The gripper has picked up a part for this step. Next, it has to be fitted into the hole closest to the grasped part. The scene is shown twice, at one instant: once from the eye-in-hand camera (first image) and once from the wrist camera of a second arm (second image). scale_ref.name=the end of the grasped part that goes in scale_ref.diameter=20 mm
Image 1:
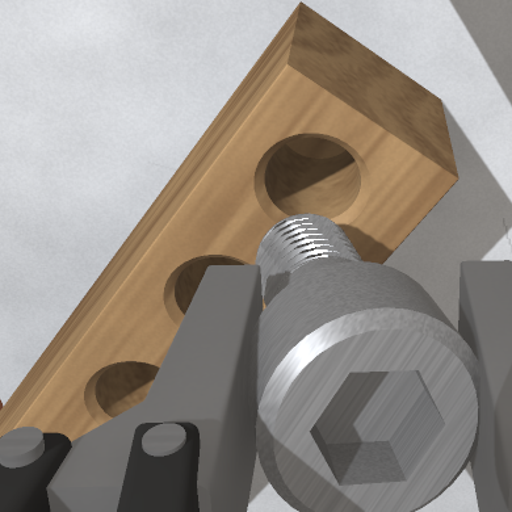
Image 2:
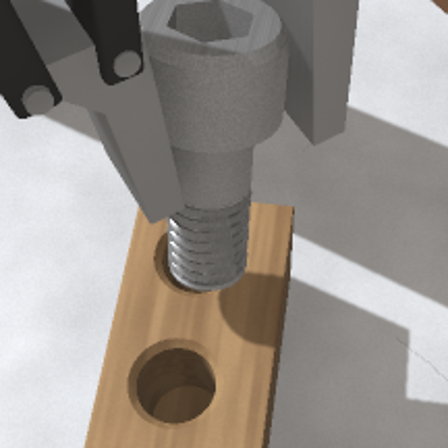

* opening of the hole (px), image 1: [312, 185]
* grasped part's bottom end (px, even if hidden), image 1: [303, 258]
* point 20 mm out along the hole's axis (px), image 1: [307, 238]
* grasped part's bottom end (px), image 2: [207, 265]
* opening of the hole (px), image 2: [198, 256]
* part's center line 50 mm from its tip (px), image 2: [210, 85]
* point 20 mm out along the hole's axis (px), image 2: [191, 216]
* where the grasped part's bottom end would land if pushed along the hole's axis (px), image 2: [211, 287]
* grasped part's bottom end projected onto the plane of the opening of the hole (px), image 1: [307, 226]
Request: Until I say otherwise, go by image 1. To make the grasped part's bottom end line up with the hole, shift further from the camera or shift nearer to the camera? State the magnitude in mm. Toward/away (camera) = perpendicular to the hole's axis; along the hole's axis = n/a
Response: nearer, 10 mm
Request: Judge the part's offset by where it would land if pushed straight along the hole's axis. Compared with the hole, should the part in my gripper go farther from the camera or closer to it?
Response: It should go closer to the camera.
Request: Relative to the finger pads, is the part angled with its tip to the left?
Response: yes
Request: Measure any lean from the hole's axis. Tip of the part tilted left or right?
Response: Left
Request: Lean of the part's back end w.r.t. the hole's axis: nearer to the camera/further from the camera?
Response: nearer
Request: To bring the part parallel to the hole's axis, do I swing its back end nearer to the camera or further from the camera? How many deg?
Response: further, 16°
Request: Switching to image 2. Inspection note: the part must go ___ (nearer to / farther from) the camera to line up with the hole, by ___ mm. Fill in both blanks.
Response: Farther from, 10 mm
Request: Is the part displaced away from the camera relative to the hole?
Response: No
